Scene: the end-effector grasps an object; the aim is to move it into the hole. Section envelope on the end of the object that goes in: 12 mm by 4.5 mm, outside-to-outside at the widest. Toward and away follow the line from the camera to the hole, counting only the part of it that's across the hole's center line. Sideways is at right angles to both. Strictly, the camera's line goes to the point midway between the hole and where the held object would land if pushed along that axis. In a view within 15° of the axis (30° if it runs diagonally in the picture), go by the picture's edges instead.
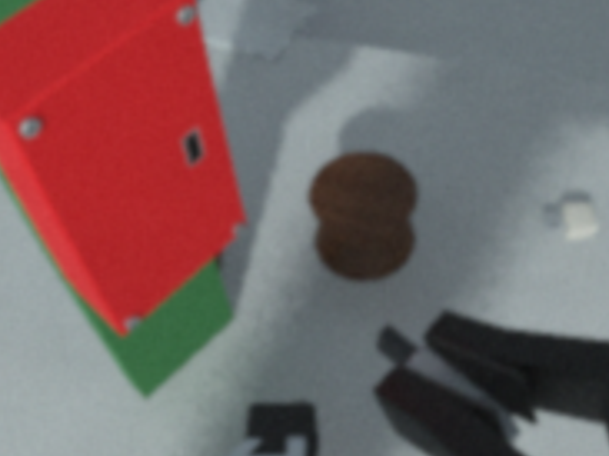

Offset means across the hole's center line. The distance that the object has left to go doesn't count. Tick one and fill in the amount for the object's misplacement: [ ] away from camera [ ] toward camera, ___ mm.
Away from camera, 16.1 mm
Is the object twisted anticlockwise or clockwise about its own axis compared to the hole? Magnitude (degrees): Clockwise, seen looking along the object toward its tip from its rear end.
Hard to tell from this view: probably between 32 deg clockwise and 4 deg anticlockwise. A closer look or another angle would help.
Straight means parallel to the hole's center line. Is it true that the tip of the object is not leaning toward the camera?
No
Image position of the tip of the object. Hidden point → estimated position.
[382, 336]
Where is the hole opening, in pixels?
[193, 147]
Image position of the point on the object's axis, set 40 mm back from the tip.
[488, 423]
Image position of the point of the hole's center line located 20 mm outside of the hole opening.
[236, 180]
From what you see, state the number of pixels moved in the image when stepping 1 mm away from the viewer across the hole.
1.8
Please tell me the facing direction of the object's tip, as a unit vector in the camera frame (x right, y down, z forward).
[-0.72, -0.52, 0.47]
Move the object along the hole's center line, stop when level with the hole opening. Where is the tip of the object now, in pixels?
[193, 192]
